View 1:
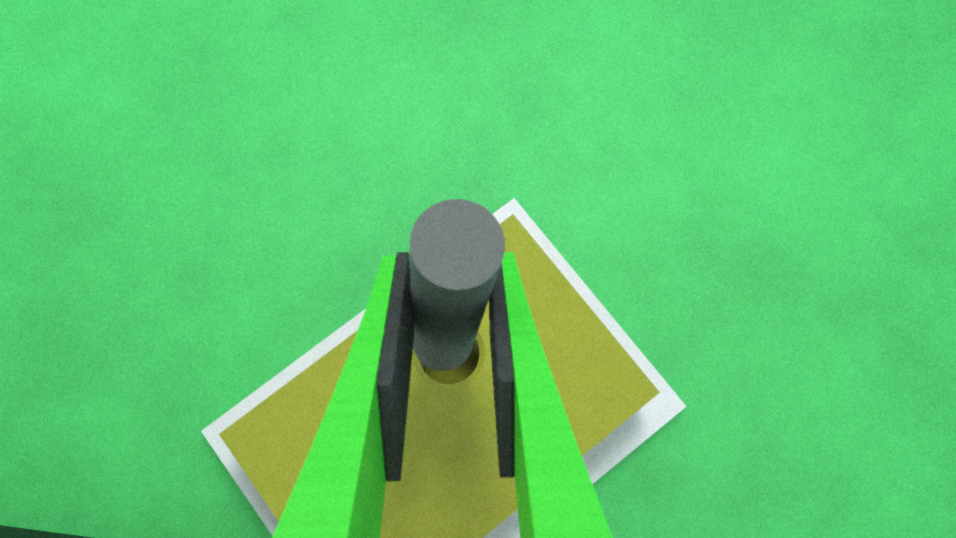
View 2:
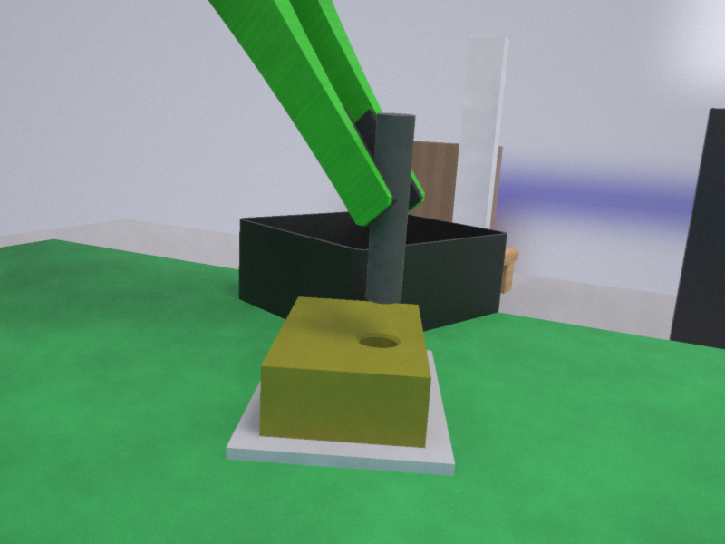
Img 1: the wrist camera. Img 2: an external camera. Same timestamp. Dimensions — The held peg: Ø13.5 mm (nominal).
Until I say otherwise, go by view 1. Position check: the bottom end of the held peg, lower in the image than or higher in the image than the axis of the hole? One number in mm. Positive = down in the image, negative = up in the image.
-0.4
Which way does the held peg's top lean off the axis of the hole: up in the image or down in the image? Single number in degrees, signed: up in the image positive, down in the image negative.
+3.2
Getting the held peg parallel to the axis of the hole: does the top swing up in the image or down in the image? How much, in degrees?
Down, 3.2 degrees
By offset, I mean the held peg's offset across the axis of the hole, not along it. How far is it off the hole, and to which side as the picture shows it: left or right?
0.8 mm to the left
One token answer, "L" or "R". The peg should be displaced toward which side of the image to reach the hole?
R
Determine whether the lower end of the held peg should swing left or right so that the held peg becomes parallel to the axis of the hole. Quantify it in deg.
Right, 4.0 degrees
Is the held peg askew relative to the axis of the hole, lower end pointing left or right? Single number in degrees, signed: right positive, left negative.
-4.0
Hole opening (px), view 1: (448, 352)
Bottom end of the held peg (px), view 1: (442, 340)
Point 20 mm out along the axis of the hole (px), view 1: (445, 340)
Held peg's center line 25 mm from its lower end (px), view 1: (446, 314)
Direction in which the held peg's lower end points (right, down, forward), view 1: [-0.07, 0.29, 0.95]
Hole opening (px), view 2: (378, 340)
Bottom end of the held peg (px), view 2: (383, 297)
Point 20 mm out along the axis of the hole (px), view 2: (381, 289)
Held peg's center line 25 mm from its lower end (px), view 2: (387, 234)
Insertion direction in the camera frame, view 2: [-0.06, 0.97, 0.22]
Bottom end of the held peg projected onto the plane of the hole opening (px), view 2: (380, 339)
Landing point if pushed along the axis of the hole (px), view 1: (445, 350)
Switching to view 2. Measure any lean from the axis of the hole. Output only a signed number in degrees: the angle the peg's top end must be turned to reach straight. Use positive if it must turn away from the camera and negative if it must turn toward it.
5.1
